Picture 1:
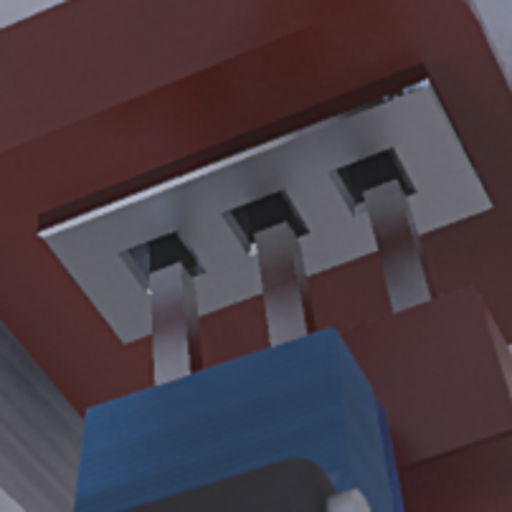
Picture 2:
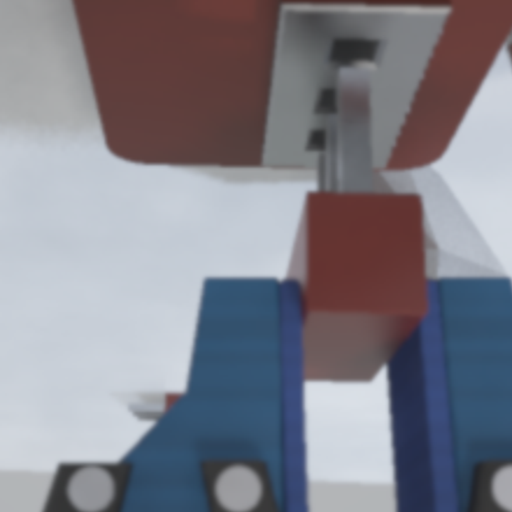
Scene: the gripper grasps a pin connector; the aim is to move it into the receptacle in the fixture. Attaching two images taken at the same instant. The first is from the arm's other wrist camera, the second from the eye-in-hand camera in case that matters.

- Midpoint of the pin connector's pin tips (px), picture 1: [277, 238]
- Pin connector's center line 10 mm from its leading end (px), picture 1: [291, 318]
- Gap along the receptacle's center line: 2.4 mm
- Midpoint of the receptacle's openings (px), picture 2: [341, 101]
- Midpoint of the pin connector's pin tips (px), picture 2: [340, 120]
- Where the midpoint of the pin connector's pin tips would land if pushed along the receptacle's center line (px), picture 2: [339, 104]

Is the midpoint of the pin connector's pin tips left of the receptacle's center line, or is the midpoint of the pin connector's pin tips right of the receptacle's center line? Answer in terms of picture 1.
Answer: Right
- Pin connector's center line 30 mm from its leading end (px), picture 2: [343, 333]
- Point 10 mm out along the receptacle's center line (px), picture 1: [278, 300]
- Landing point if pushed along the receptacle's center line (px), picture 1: [274, 221]
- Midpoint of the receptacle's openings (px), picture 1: [266, 223]
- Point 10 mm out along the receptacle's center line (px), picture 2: [343, 168]

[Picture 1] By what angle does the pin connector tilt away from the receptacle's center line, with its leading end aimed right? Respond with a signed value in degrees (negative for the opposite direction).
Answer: 0
